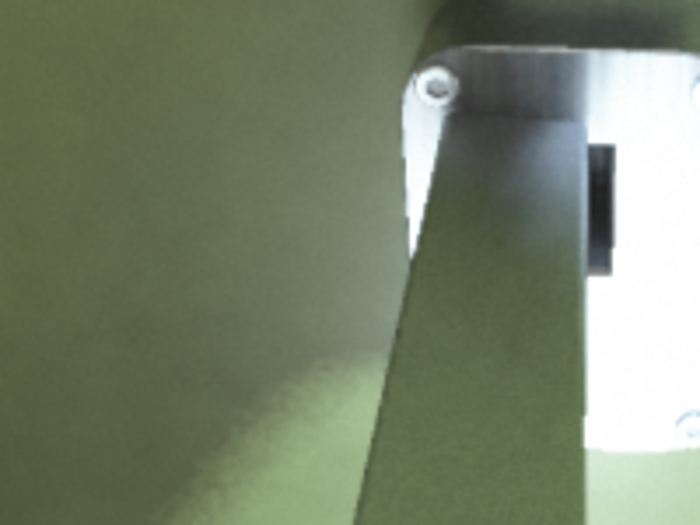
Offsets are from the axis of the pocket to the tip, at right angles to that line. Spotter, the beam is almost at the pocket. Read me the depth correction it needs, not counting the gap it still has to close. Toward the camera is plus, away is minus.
-5.0 mm

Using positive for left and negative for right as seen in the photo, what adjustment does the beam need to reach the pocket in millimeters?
-4.2 mm

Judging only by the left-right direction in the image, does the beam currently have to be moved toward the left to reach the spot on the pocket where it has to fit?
No

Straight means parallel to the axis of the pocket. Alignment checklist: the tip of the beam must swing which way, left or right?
right

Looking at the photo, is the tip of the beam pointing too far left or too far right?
It's pointing too far left.

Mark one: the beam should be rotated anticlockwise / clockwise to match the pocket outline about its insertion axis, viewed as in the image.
anticlockwise

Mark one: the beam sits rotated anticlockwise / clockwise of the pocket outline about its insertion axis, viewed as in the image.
clockwise
